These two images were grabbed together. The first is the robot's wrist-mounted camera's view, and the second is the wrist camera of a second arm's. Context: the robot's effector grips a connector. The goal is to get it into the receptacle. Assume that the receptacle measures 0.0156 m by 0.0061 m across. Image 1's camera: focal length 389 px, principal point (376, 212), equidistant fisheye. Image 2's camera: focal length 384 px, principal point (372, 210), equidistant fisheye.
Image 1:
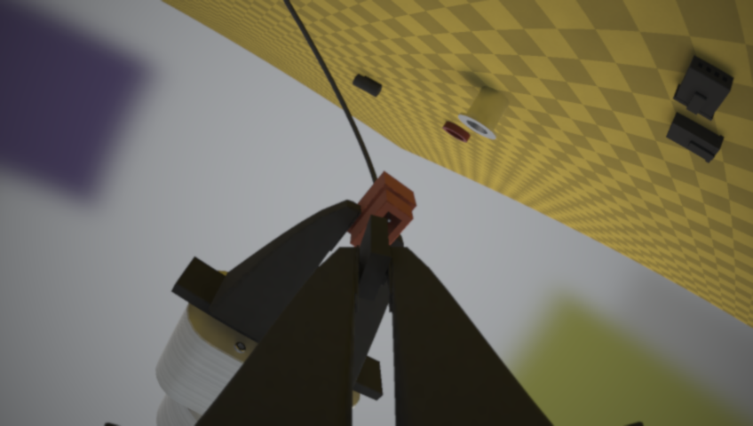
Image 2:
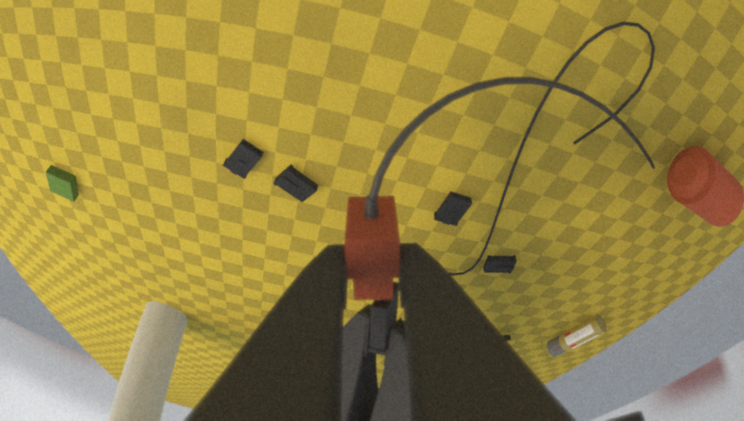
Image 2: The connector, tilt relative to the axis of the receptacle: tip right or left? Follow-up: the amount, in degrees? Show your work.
Tip at (385, 293)
20 mm back along its center line: (383, 333)
If it were straight, that would be at (385, 332)
The difference has a component of 1.9 px left
At about 2.69 px/mm, that's 1.9 / 2.69 = 0.7 mm
Its tail end leans asin(0.7 / 20) = 2° that way, so its tip points right
Answer: Right, 2°

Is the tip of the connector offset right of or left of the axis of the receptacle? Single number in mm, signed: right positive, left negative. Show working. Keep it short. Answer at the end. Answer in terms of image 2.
Tip at (385, 293), receptacle at (373, 278)
Gap along the axis ≈ 7.2 mm
Pushed straight in, it lands at (385, 277)
Its miss has a component of 12.8 px right
Scale that way ≈ 3.06 px/mm
Offset = 12.8 / 3.06 = 4.2 mm
Answer: 4.2

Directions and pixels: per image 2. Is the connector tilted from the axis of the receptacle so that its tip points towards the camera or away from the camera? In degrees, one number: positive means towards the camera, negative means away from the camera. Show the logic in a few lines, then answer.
Tip at (385, 293)
20 mm back along its center line: (383, 333)
If it were straight, that would be at (385, 332)
The difference has a component of 1.5 px towards the camera
At about 1.99 px/mm, that's 1.5 / 1.99 = 0.8 mm
Its tail end leans asin(0.8 / 20) = 2° that way, so its tip points away from the camera
Answer: -2

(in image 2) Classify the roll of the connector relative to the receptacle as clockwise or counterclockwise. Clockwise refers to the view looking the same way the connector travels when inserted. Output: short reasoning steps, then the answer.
Across its tip, its midline runs from (378, 291) to (393, 295)
Matched to the receptacle, that would run from (377, 293) to (393, 293)
So it's rolled about 20° counterclockwise
Answer: Counterclockwise

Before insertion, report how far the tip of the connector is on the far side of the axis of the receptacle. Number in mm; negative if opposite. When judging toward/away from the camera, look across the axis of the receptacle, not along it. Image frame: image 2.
0.4

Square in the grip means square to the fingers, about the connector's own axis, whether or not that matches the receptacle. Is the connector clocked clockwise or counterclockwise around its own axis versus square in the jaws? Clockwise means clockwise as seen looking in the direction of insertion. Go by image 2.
Clockwise

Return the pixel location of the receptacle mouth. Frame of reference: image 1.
(381, 231)

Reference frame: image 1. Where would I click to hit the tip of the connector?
(372, 235)

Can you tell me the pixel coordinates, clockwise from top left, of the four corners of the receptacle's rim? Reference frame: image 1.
(388, 211), (402, 220), (374, 251), (360, 242)

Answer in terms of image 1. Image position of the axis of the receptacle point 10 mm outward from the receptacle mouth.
(381, 246)

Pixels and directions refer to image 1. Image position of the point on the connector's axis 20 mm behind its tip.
(372, 272)

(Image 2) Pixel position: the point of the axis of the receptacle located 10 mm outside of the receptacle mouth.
(373, 300)

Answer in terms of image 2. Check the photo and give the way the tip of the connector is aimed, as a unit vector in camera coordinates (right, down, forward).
[0.02, -0.88, -0.47]

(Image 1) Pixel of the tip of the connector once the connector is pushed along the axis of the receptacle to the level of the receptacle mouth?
(372, 224)

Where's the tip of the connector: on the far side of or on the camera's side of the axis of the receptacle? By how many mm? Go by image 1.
Camera's side, 2.9 mm

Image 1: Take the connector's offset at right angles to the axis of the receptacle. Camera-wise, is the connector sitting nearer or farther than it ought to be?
nearer

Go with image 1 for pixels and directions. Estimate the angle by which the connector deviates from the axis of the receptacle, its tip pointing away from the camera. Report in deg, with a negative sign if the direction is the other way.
-3

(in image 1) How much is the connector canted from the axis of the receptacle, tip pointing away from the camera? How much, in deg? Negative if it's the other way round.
-3
